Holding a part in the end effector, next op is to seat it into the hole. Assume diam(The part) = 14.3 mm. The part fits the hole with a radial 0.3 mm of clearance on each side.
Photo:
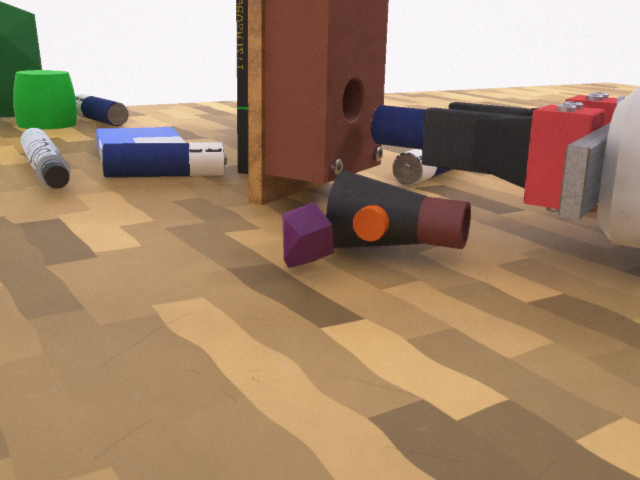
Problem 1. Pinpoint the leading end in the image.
(379, 124)
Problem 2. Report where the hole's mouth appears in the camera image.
(353, 100)
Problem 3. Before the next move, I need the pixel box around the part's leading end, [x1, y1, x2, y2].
[369, 104, 388, 143]
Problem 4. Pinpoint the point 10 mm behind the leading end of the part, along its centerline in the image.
(403, 127)
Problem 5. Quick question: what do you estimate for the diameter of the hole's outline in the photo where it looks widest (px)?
42
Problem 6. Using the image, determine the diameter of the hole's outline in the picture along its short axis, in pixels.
20
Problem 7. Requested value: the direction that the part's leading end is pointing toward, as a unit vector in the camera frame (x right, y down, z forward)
[-0.85, -0.18, 0.50]
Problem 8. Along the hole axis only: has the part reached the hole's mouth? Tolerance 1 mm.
No
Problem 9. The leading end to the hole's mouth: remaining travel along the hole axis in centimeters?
0.7 cm
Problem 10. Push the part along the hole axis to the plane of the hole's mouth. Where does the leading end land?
(363, 122)
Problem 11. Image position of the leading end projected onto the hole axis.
(370, 102)
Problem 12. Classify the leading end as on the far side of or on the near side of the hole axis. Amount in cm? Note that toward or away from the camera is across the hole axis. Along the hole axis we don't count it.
0.9 cm to the far side
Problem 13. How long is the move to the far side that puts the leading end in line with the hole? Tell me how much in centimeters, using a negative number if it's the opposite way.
-0.9
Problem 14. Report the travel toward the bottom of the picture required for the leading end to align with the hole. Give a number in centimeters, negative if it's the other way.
-0.8
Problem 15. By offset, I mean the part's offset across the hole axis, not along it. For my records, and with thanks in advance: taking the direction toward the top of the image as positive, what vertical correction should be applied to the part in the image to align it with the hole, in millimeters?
+8 mm
